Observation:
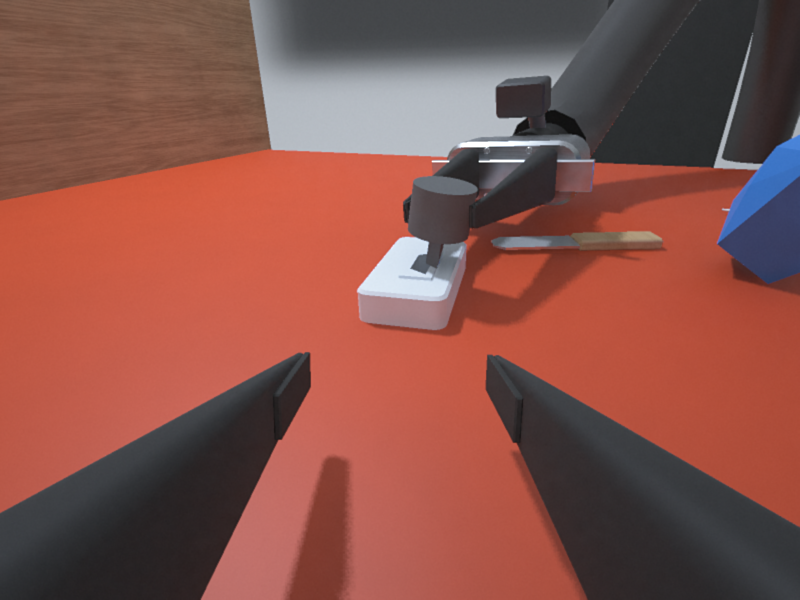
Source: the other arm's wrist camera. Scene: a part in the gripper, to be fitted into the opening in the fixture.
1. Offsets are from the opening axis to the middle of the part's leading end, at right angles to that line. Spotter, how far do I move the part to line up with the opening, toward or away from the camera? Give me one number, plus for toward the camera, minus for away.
+2.8 mm
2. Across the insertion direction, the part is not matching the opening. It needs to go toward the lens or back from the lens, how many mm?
Toward the lens, 2.8 mm.
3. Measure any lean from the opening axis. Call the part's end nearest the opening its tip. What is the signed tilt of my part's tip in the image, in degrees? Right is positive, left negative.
-7°
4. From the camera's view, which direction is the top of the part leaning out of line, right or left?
Right
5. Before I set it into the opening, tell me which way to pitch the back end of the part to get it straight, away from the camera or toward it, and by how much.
Away from the camera by 3°
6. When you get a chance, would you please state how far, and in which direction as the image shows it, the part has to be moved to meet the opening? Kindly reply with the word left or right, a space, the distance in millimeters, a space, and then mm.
left 6.9 mm
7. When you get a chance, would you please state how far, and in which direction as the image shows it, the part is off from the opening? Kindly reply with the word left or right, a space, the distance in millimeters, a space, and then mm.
right 6.9 mm
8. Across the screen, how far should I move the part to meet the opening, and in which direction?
6.9 mm to the left
